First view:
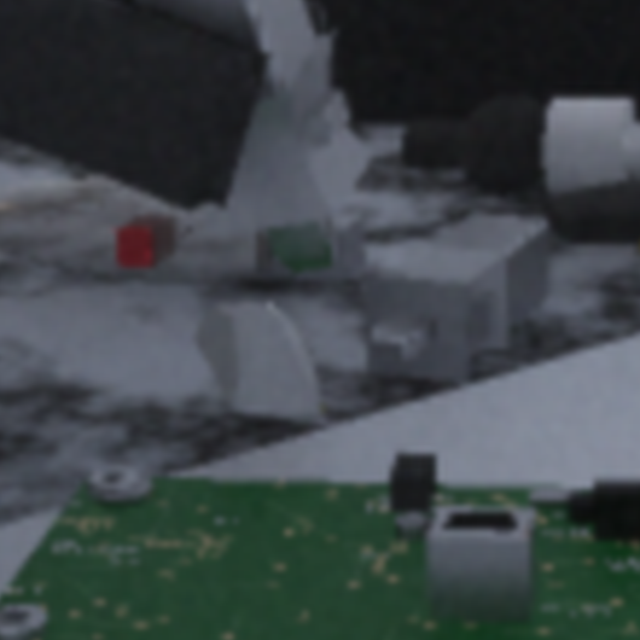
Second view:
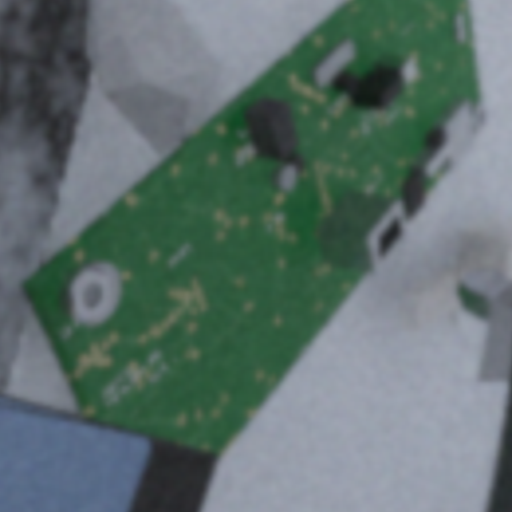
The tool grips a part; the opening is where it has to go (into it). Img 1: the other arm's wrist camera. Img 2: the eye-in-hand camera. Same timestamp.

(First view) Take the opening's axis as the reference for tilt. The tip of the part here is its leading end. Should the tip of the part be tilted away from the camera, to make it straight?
No

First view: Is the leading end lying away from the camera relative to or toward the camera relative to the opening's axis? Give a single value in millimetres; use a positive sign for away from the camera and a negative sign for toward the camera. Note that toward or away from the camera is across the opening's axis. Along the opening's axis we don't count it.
16.1

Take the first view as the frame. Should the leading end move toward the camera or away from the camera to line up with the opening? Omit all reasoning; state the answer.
Toward

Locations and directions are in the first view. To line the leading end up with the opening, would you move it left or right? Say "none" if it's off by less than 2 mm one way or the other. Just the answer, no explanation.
Right

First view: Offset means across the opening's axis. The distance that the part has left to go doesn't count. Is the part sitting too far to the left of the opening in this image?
Yes

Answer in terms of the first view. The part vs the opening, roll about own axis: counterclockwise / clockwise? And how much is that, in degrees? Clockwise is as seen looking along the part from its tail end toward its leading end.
Hard to tell from this view: somewhere between 23° clockwise and 7° counterclockwise. I'd look again from closer, or from another side.

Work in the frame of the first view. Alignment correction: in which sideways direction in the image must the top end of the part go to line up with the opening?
Right

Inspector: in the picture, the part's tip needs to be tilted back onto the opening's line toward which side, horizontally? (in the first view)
Left

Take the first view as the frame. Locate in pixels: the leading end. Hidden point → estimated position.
(315, 264)

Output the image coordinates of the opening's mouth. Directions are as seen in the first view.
(481, 520)

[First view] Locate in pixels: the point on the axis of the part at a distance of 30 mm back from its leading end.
(226, 23)

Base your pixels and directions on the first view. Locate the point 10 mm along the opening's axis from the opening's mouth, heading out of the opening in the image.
(478, 435)

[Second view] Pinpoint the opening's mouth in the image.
(390, 236)

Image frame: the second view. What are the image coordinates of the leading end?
(466, 280)

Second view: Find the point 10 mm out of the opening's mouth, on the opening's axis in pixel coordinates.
(444, 247)

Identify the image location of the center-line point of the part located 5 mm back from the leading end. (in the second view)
(495, 297)

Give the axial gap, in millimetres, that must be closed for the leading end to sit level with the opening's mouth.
24.7 mm

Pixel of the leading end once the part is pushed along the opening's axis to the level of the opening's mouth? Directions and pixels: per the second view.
(311, 248)

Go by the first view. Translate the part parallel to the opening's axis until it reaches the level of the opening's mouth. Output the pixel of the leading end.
(327, 469)
